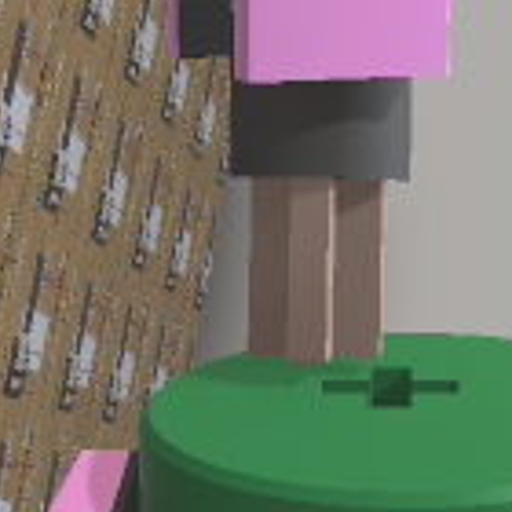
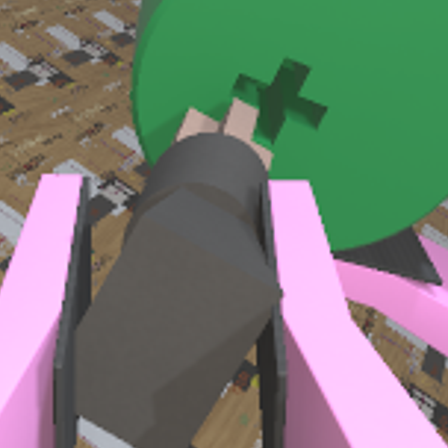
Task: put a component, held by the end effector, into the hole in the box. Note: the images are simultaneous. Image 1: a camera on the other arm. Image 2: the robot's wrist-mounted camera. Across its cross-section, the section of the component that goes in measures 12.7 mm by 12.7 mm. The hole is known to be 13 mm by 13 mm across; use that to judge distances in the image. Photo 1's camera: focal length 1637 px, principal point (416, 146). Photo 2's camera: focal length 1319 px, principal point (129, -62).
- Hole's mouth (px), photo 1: (389, 386)
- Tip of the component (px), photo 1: (315, 356)
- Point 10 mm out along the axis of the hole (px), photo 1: (389, 282)
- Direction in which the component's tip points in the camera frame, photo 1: [-0.02, 1.00, -0.03]
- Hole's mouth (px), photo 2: (278, 102)
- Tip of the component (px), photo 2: (225, 139)
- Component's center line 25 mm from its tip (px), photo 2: (197, 225)
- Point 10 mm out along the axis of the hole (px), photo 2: (282, 138)
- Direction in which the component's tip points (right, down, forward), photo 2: [0.20, -0.26, 0.95]
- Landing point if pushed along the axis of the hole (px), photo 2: (225, 134)
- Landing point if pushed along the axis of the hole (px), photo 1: (315, 372)
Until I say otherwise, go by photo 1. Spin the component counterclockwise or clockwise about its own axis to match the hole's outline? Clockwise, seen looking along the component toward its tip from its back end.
Counterclockwise
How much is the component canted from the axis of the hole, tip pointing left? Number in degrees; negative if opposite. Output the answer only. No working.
1
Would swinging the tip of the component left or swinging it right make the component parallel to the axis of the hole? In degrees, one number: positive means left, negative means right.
-1
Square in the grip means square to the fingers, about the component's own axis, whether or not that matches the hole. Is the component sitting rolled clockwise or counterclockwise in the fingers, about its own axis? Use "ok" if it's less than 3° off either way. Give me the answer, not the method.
Clockwise
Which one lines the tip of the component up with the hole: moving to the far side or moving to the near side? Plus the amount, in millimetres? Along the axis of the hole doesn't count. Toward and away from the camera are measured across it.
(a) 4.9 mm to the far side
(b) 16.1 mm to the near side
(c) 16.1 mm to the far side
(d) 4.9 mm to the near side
d
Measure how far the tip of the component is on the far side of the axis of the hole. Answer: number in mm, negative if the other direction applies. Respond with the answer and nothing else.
4.9
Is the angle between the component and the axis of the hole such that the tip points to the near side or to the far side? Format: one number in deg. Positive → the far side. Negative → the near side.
-10
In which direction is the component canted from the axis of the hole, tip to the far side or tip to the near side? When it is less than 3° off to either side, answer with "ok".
Near side
